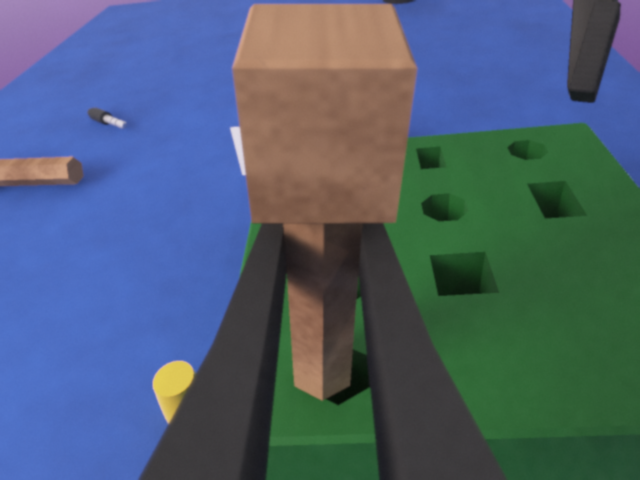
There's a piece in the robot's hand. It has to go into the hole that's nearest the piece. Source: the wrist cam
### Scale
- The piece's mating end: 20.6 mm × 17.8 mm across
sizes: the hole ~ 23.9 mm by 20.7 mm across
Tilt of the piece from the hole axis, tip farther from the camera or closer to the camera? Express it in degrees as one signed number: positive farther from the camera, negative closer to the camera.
2.4
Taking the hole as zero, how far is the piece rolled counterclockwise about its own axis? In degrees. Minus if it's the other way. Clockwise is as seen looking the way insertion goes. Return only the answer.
1.8
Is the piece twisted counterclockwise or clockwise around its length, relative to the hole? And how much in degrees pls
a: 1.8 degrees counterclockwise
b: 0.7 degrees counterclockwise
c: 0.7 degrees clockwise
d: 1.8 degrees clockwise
a
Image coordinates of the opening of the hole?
x=338, y=372
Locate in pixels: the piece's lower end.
x=321, y=371
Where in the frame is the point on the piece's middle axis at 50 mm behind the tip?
x=322, y=266
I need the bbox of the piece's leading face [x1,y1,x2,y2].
[294, 346, 349, 398]
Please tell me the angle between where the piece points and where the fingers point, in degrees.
77.2 degrees
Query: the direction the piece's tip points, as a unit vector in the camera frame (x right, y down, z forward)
[0.00, 0.74, 0.68]
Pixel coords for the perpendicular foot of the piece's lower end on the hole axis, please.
x=337, y=370
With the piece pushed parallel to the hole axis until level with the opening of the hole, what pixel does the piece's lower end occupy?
x=322, y=373
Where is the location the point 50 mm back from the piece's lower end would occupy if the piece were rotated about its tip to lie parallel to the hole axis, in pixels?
x=301, y=263
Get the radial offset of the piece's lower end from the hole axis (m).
0.005 m
